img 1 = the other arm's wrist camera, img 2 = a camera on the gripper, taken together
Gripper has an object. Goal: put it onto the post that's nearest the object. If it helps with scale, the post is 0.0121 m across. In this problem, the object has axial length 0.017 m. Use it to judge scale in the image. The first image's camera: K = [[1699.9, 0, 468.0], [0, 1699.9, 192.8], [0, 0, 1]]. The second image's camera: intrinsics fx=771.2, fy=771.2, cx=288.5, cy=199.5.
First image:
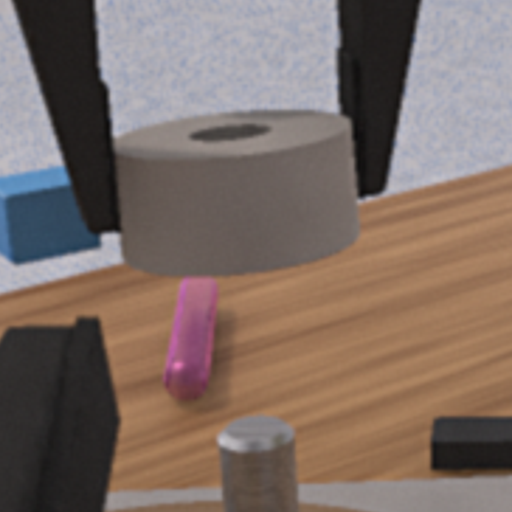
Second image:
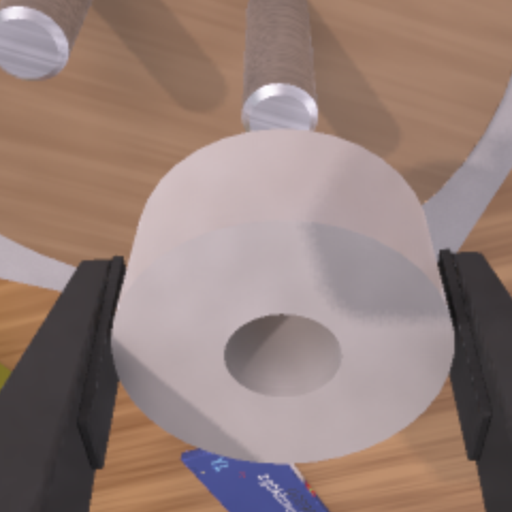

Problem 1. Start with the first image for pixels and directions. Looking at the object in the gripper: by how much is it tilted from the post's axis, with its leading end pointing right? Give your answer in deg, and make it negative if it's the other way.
+1.8

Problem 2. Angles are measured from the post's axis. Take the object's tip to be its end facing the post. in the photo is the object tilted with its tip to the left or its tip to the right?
right

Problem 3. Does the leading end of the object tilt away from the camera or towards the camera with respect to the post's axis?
towards

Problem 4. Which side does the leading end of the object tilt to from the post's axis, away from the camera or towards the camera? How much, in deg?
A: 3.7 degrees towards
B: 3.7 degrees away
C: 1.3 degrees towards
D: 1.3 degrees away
A

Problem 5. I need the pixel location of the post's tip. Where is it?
(255, 428)

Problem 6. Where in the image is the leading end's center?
(242, 244)

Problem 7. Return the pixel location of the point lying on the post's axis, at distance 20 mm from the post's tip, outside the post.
(246, 309)

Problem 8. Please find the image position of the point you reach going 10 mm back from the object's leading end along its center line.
(235, 180)

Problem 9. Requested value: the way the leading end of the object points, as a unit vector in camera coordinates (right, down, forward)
[0.07, 0.97, 0.23]

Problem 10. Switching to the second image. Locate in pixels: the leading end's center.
(283, 254)

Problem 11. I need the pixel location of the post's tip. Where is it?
(280, 121)

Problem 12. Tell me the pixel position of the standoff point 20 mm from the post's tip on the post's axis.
(281, 201)

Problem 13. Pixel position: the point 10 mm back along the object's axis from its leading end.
(283, 309)

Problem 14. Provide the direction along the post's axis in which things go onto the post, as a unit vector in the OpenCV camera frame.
[-0.02, -0.63, 0.78]

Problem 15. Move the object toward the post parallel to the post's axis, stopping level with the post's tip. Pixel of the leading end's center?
(280, 120)

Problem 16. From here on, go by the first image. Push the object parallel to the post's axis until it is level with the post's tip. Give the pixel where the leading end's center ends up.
(255, 427)

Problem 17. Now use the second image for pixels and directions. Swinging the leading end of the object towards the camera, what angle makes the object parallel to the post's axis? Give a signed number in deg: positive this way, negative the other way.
+4.0
